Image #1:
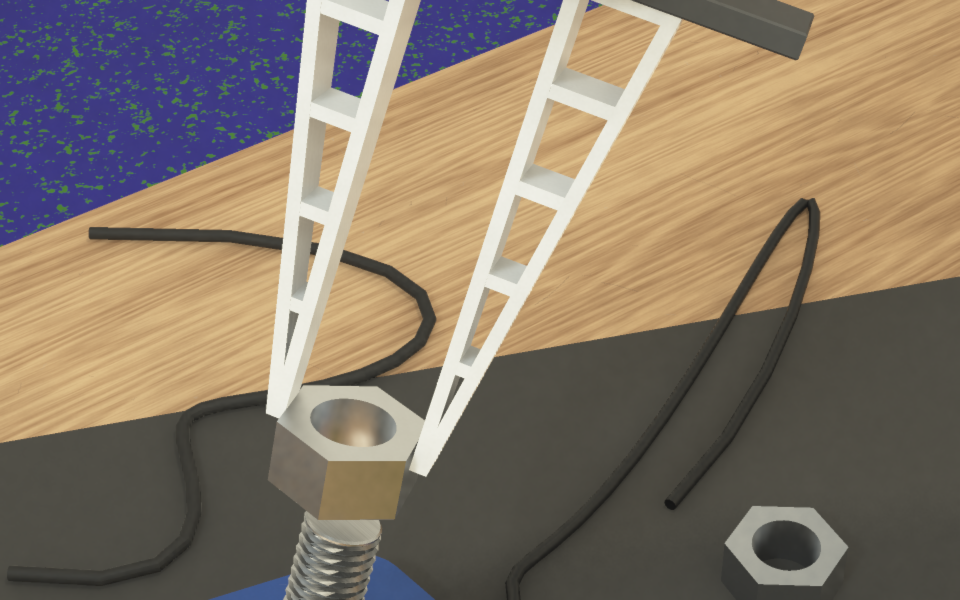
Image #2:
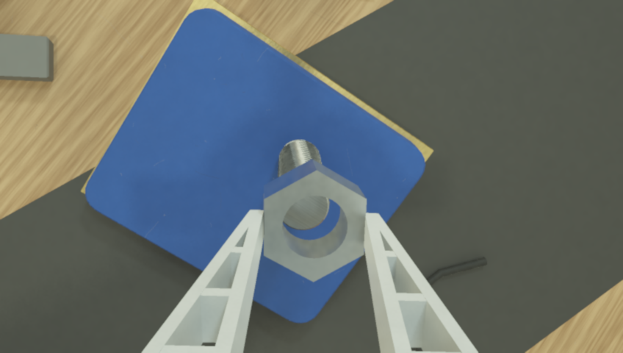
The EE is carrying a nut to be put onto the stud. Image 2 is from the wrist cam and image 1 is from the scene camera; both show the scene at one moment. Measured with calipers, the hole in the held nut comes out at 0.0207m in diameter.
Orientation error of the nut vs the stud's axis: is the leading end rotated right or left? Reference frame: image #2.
Left

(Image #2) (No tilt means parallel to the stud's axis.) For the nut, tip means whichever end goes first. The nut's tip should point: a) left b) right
b

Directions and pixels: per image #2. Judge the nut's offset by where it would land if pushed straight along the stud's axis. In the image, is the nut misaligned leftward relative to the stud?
No

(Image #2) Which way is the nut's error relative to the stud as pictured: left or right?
Right

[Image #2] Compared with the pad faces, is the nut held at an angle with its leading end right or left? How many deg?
Left, 5°

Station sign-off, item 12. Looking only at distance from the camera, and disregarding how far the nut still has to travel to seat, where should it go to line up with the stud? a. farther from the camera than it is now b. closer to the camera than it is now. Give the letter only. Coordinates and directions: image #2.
a

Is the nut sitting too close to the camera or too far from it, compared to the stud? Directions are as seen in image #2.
Too close

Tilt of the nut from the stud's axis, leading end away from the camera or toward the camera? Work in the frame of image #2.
Away
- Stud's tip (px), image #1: (344, 520)
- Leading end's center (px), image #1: (343, 481)
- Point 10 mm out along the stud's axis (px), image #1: (353, 486)
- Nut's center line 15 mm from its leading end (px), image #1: (352, 429)
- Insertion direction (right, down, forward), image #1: [-0.24, 0.87, 0.42]
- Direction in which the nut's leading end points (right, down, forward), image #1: [-0.18, 0.86, 0.47]
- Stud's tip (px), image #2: (302, 206)
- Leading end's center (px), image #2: (310, 211)
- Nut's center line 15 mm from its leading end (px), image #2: (314, 225)
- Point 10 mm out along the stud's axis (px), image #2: (303, 216)
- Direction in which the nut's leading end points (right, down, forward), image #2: [-0.10, -0.25, 0.96]
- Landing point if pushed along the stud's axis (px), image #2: (309, 199)
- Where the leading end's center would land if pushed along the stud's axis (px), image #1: (332, 521)
